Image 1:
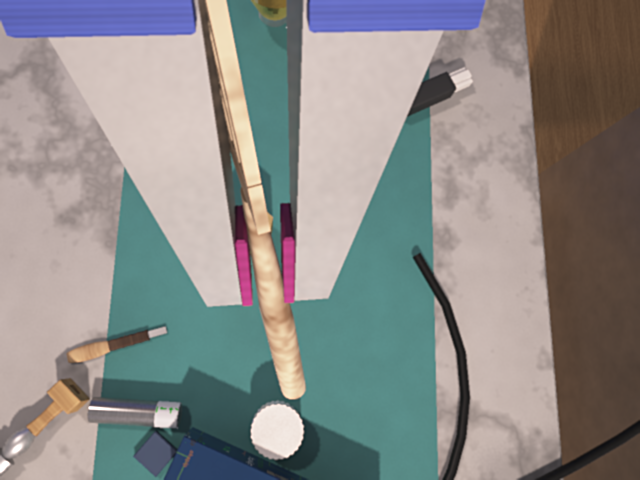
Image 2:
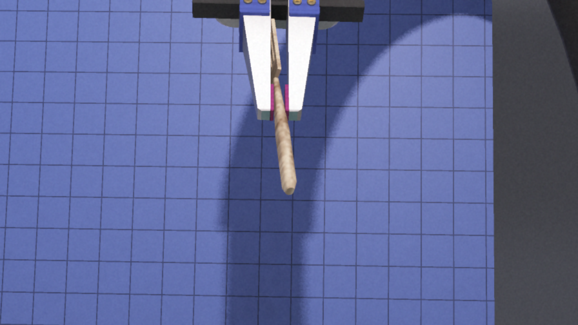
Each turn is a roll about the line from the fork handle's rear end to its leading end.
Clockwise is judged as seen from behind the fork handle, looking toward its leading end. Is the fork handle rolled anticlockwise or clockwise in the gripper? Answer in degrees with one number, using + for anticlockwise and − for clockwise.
12
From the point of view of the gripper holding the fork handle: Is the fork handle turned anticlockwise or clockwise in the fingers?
Anticlockwise
